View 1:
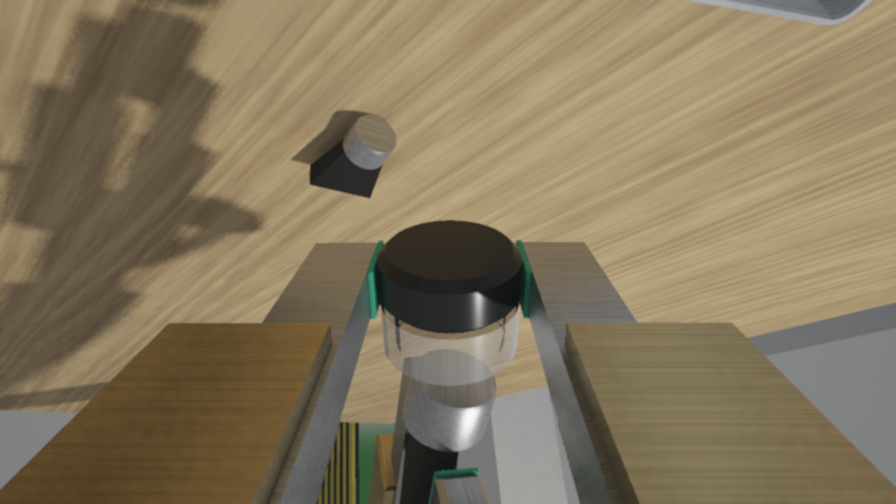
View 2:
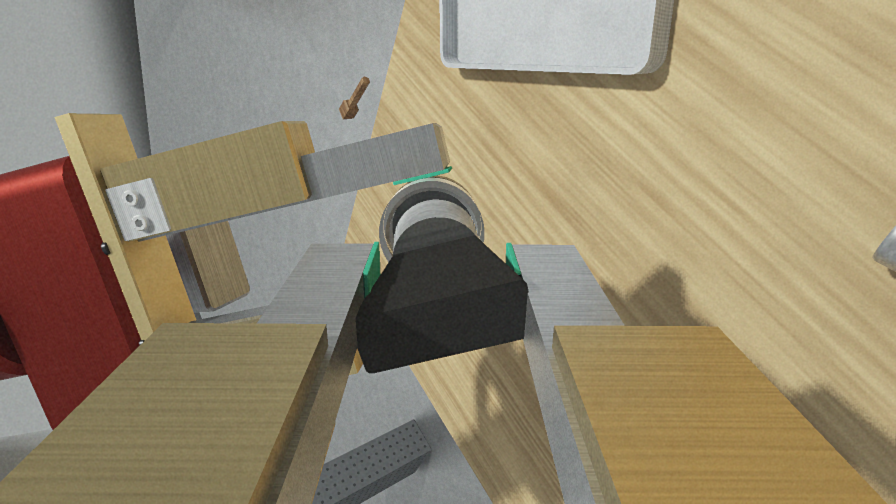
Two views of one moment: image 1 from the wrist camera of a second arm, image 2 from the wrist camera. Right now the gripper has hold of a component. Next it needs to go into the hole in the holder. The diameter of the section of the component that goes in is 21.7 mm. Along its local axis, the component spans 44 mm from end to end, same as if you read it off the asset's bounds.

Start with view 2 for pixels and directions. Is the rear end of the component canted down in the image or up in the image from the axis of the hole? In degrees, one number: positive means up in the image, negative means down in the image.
-12
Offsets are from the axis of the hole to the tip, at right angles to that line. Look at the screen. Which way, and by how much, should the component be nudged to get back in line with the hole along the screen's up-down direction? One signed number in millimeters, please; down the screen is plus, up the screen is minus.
+1.4 mm
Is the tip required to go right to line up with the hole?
no
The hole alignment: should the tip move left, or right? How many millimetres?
left, 1.3 mm
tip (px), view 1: x=455, y=376
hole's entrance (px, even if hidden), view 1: x=450, y=339
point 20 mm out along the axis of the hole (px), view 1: x=450, y=403
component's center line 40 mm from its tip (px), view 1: x=425, y=484
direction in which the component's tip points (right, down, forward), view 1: [0.20, -0.87, -0.46]
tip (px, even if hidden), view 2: x=435, y=237
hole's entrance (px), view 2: x=431, y=233
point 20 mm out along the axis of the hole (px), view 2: x=430, y=248
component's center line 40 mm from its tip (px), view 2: x=442, y=317
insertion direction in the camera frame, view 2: [-0.01, -0.21, 0.98]
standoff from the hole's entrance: 12.6 mm
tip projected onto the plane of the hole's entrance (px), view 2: x=436, y=229
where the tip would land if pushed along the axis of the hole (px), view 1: x=454, y=335
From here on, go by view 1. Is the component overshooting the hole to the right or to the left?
right
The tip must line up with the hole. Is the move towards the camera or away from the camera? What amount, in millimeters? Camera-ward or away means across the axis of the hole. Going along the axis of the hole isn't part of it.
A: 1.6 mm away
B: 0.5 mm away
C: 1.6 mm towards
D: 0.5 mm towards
C
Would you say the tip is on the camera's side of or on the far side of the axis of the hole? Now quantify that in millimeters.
far side, 1.6 mm
